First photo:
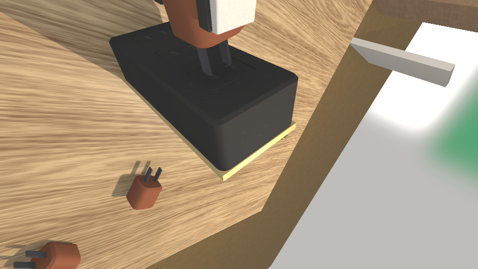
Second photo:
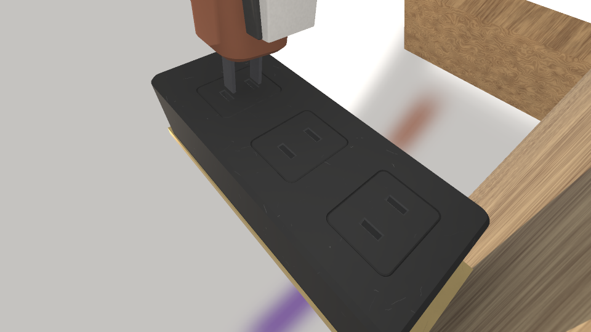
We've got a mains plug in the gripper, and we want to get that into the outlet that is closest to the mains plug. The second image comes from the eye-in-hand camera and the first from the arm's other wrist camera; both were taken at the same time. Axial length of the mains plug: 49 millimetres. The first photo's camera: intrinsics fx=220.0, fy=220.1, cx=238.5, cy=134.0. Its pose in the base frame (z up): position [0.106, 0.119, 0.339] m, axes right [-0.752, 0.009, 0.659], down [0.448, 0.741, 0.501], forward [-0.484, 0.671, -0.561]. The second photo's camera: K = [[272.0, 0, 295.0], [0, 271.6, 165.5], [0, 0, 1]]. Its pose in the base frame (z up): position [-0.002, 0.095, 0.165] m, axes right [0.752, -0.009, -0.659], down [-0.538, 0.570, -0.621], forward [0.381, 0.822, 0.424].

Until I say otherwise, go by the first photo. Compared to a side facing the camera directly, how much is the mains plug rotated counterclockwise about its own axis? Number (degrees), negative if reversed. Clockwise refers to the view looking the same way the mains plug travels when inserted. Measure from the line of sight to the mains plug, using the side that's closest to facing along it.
31
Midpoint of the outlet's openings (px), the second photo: (239, 89)
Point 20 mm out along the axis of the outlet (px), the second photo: (233, 44)
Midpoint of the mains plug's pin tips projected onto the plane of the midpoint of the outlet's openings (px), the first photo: (217, 71)
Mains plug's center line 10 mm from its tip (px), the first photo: (213, 50)
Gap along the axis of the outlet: 2.1 mm
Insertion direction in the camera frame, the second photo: [-0.05, 0.60, 0.80]
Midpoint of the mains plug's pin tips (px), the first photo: (217, 68)
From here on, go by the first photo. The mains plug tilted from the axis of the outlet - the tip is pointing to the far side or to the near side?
Far side
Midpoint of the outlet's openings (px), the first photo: (221, 71)
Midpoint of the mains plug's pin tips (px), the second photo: (243, 85)
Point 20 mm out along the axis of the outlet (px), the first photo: (216, 32)
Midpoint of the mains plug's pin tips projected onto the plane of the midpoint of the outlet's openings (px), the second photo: (243, 89)
